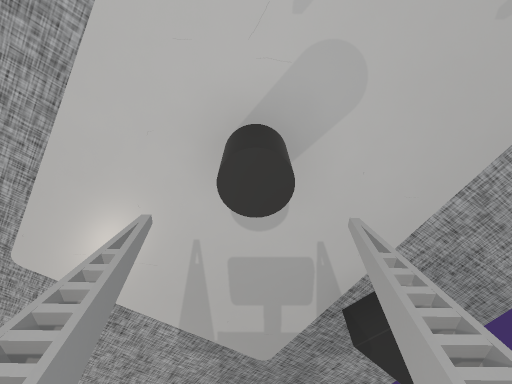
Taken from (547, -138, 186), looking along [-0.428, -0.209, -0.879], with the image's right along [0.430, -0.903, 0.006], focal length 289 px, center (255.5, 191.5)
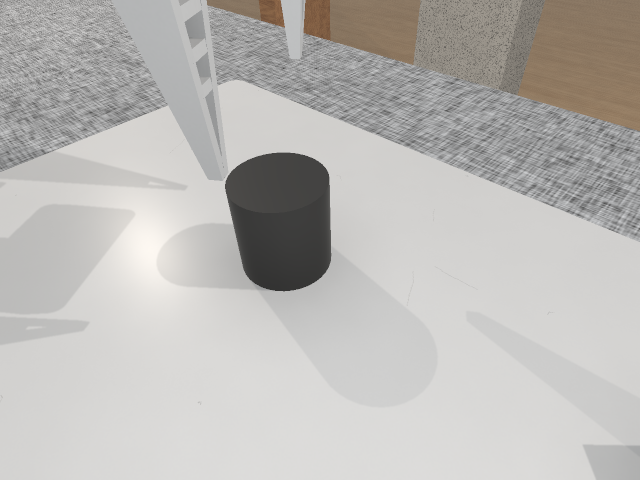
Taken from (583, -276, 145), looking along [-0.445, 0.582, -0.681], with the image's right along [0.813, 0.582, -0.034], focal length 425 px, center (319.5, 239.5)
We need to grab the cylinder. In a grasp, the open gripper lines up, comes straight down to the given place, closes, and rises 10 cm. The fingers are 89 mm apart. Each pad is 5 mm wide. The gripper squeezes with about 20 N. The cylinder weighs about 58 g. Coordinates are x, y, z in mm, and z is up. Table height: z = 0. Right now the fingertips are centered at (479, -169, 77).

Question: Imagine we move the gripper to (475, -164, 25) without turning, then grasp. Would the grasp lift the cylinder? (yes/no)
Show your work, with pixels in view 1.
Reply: Open fingertips: (169, 174) and (314, 176)
Their height above the table: 25 mm
Way in: clear.
The fingers overlap it by 20 mm from their tips.
Width at the pads: 42 mm
Once gripped, the pads press on it head-on.
Weight: about 58 g
Center of mass: (255, 168), 4 mm horizontally from the middle of where it's gripped
The pads can hold that.
Answer: yes

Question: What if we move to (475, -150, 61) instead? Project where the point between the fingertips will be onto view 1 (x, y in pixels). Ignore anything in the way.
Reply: (213, 195)

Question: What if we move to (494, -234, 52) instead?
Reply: (369, 217)
